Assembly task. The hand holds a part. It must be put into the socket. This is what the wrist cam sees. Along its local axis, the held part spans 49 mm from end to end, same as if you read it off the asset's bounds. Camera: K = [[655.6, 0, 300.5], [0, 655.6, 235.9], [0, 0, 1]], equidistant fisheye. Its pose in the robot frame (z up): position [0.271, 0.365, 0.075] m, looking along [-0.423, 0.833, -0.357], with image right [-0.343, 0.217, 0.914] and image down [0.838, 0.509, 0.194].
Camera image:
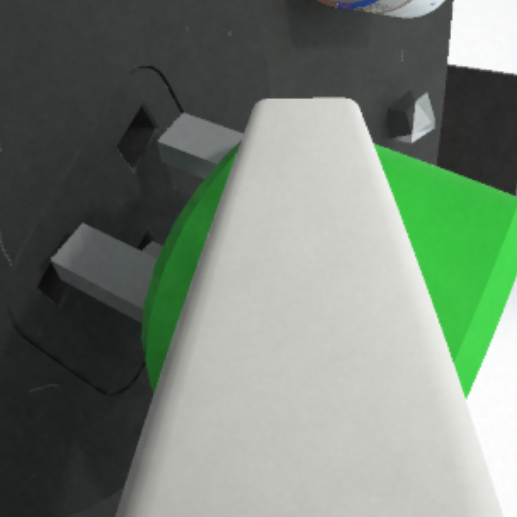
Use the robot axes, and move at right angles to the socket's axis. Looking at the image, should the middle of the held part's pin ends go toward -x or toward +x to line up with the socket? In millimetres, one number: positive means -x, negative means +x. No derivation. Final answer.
0.1
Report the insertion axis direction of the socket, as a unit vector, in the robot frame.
[0.00, 0.00, -1.00]
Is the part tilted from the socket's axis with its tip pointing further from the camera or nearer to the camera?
nearer
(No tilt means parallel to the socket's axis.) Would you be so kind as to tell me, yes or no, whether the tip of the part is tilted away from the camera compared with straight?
No
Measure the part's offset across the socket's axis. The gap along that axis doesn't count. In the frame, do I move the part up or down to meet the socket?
down
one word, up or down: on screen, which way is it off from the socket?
up
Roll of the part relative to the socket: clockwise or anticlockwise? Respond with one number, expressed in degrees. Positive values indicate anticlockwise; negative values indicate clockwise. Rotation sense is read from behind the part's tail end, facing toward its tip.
-10
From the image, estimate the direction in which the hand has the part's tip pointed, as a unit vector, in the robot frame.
[-0.13, -0.13, -0.98]
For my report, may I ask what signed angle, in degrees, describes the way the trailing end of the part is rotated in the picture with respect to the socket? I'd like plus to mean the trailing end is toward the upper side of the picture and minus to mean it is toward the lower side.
-10°
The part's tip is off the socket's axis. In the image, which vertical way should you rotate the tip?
Down
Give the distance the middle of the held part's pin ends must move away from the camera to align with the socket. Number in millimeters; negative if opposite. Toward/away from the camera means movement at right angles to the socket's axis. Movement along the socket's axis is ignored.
1.8
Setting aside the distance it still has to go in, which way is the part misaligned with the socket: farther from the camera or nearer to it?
Nearer
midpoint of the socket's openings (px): (131, 238)
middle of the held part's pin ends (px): (136, 234)
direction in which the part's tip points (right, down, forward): [-0.88, -0.36, 0.30]
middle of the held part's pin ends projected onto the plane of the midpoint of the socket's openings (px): (125, 231)
